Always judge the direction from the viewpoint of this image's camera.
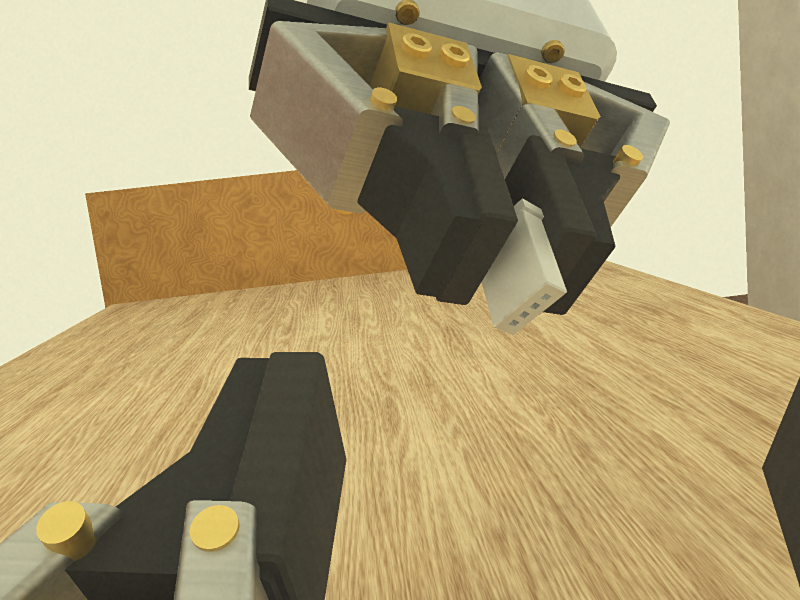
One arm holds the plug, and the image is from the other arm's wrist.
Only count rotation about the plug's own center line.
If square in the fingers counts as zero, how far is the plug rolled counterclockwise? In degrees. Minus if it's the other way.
-19
